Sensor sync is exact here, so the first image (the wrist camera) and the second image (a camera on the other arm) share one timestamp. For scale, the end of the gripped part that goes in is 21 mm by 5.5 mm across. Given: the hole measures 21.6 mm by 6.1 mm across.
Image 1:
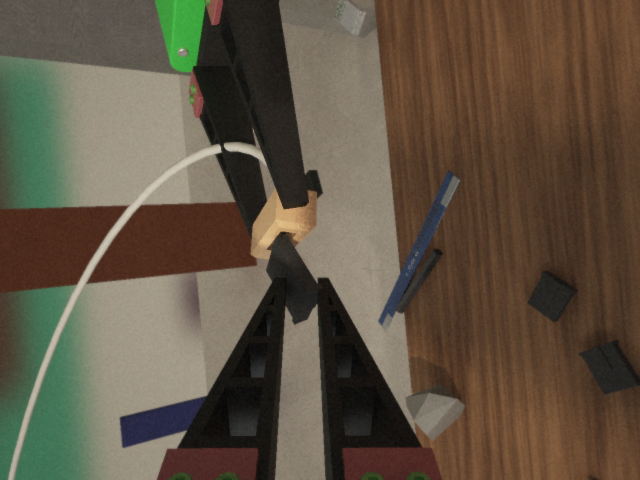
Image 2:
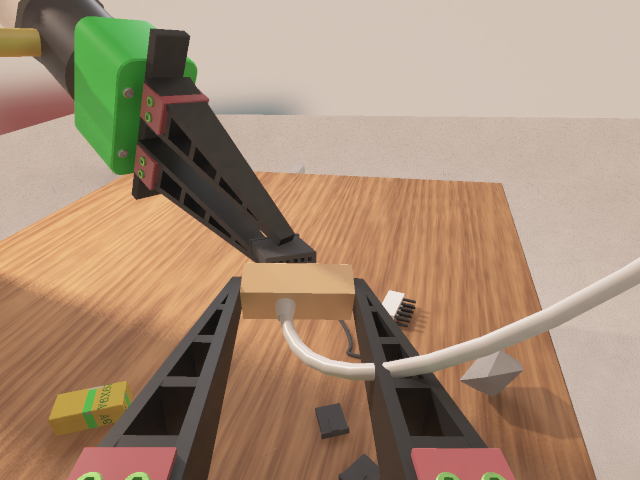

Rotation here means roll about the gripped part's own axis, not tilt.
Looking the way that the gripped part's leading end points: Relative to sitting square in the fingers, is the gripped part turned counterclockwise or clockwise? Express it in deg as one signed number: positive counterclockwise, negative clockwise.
-14
